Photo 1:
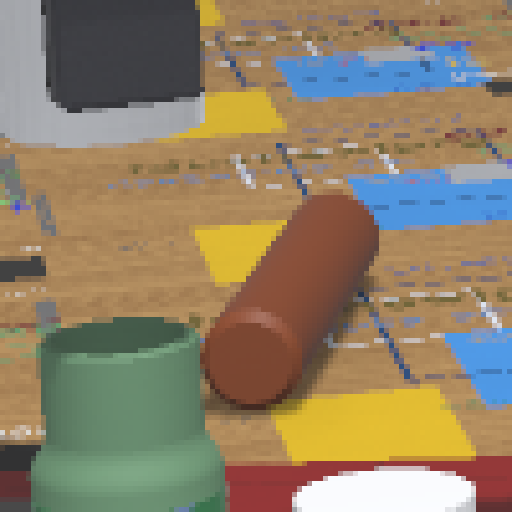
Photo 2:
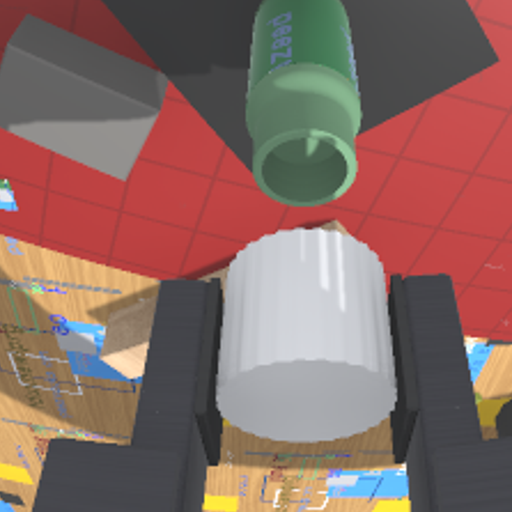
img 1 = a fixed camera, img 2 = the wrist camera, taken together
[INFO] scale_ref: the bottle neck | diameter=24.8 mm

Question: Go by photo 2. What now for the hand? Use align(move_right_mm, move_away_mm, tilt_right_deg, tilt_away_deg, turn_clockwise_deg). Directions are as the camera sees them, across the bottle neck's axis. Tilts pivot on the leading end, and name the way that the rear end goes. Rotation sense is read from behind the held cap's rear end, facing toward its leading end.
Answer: align(0.2, 0.0, 0, 0, 0)
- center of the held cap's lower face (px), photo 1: [103, 125]
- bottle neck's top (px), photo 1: [118, 337]
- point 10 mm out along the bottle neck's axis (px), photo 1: [113, 274]
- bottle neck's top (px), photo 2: [304, 171]
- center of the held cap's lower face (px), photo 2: [305, 280]
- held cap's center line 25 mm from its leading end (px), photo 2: [306, 387]
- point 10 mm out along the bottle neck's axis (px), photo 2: [305, 200]
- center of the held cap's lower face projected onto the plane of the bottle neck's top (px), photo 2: [304, 171]
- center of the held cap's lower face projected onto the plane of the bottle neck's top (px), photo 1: [117, 337]
